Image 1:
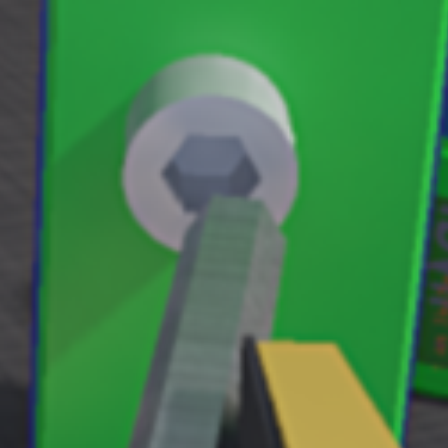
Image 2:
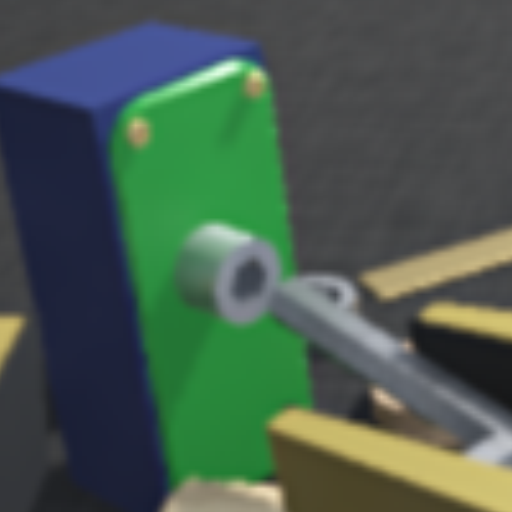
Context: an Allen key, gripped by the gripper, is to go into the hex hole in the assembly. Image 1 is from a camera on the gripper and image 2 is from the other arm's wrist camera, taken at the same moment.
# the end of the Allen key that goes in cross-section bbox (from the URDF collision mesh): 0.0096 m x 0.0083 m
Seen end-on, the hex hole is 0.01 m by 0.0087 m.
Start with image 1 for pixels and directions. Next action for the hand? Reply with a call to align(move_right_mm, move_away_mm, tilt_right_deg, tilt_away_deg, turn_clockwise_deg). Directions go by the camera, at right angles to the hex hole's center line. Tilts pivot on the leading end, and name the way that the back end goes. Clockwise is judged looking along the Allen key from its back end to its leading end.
align(-2.0, -3.2, 9, -5, 1)
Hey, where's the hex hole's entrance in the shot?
[210, 177]
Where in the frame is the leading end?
[236, 233]
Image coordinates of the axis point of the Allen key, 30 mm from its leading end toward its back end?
[197, 414]
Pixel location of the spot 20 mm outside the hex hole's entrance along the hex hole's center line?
[216, 261]
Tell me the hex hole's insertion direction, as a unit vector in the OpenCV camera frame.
[0.06, -0.38, 0.92]
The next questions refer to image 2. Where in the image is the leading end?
[284, 298]
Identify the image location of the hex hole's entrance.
[249, 281]
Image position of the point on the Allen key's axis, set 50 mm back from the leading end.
[462, 415]
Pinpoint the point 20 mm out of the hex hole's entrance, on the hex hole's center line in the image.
[322, 307]
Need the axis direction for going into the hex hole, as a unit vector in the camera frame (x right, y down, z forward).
[-0.73, -0.20, 0.65]
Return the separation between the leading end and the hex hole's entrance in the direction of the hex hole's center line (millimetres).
6.9 mm
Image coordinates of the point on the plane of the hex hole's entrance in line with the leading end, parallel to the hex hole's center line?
[259, 289]
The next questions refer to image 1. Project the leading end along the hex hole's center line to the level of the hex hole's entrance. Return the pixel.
[233, 205]
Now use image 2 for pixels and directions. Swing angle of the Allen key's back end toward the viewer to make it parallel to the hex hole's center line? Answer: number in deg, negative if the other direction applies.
-2
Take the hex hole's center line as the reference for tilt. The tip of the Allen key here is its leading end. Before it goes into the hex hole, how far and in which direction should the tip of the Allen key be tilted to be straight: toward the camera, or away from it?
2° toward the camera
